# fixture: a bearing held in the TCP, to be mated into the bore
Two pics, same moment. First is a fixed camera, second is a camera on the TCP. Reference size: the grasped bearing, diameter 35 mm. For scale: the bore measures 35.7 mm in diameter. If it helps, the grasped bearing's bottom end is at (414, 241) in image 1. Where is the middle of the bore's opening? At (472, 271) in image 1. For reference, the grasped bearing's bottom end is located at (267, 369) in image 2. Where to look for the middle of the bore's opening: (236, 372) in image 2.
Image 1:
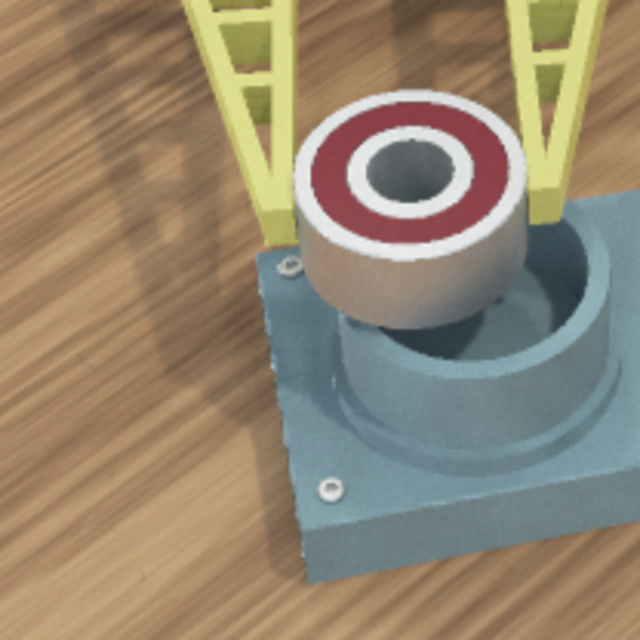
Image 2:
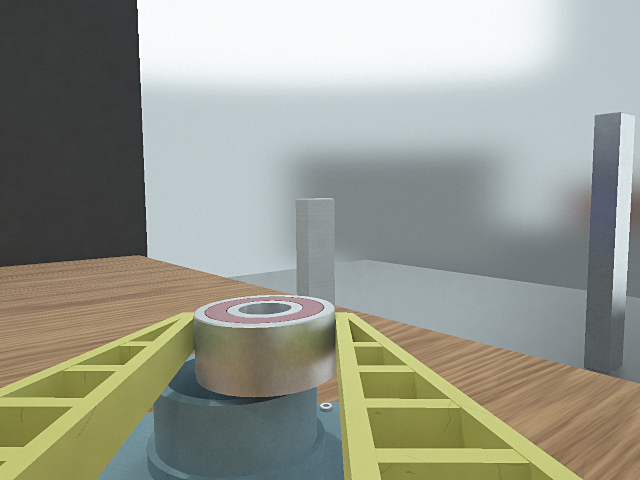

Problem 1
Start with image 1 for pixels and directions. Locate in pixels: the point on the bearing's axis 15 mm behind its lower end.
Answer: (410, 174)

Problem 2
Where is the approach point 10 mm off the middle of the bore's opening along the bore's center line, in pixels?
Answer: (470, 226)

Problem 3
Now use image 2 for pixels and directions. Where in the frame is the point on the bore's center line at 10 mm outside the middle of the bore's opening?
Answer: (235, 334)

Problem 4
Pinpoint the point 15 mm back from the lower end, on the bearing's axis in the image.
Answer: (265, 311)

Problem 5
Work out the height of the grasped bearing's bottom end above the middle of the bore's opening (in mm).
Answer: 2.4 mm

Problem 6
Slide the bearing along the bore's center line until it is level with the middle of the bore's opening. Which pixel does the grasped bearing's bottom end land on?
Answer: (267, 378)

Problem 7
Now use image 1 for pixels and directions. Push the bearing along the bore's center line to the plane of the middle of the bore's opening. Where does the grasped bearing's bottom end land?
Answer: (415, 252)

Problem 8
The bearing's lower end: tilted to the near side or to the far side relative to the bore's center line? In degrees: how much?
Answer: far side, 1 degree

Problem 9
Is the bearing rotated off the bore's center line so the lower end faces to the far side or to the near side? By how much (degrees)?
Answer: far side, 1 degree

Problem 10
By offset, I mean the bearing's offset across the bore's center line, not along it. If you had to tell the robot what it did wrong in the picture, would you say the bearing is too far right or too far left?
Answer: I'd say it's too far left.

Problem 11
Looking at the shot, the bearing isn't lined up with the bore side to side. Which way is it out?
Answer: Left

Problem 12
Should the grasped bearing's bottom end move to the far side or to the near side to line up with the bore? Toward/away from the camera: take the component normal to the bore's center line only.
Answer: near side

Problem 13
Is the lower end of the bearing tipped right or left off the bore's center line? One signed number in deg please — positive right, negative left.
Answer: -1

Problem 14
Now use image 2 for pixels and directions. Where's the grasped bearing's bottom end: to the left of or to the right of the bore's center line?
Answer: right

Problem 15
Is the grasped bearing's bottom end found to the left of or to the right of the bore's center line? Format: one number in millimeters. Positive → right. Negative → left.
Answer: 7.8
